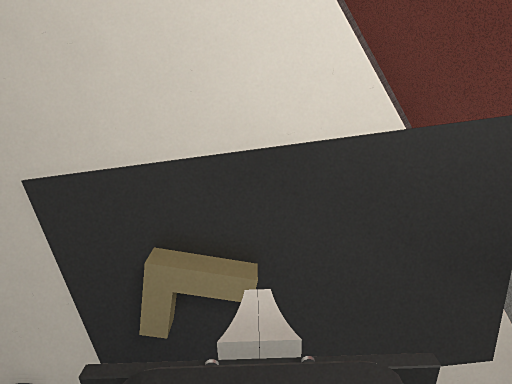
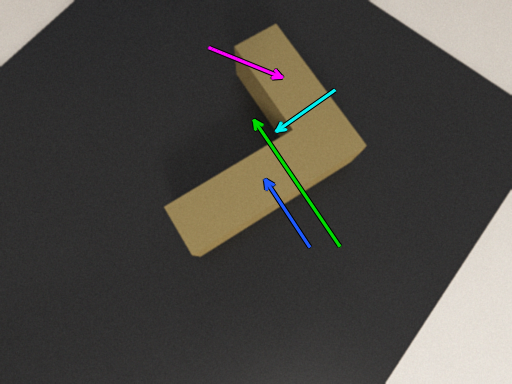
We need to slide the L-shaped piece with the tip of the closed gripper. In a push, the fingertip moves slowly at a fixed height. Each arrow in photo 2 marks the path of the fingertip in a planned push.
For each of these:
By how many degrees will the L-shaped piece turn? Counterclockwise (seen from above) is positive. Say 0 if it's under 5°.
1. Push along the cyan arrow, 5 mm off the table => 14
